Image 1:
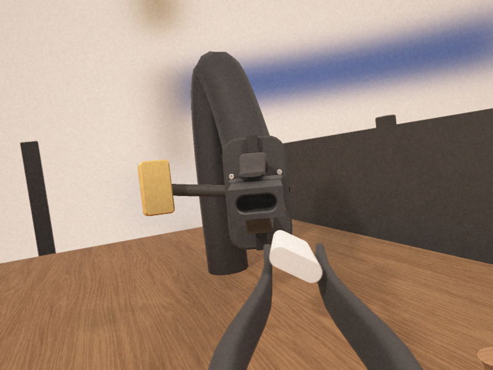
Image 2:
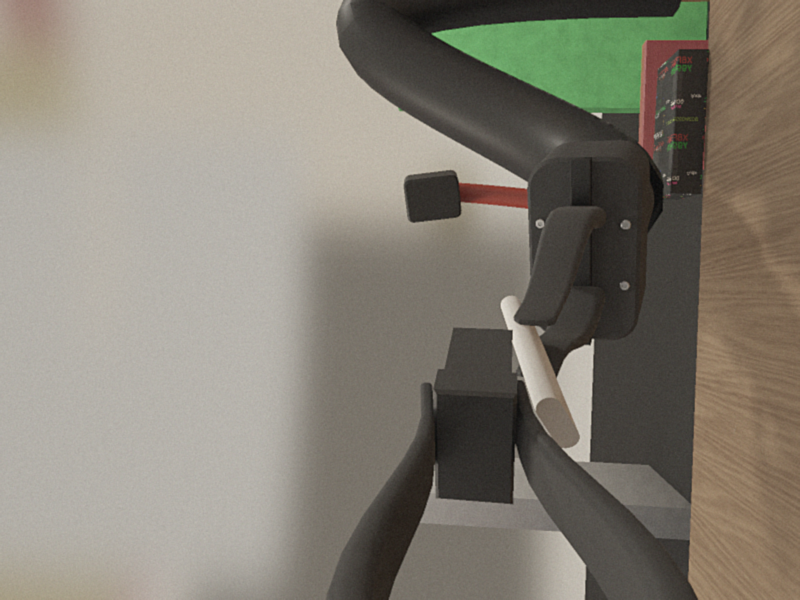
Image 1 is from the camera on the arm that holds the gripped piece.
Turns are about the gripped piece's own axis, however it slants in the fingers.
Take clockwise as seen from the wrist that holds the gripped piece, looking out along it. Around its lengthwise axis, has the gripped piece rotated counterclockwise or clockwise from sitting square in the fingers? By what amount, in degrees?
26° clockwise
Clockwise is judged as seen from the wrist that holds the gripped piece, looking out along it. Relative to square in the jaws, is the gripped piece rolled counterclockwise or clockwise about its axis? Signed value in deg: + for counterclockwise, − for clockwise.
-26
